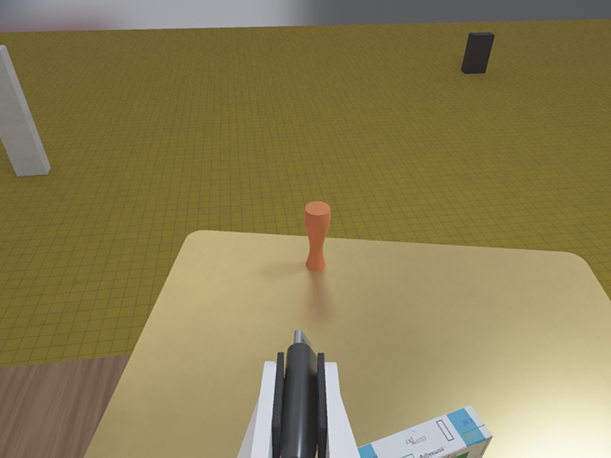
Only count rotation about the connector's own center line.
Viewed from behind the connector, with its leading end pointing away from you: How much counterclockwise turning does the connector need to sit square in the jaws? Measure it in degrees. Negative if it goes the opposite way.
-31
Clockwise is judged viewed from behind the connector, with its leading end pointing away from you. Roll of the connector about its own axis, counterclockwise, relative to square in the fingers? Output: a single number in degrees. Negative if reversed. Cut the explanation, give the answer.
31
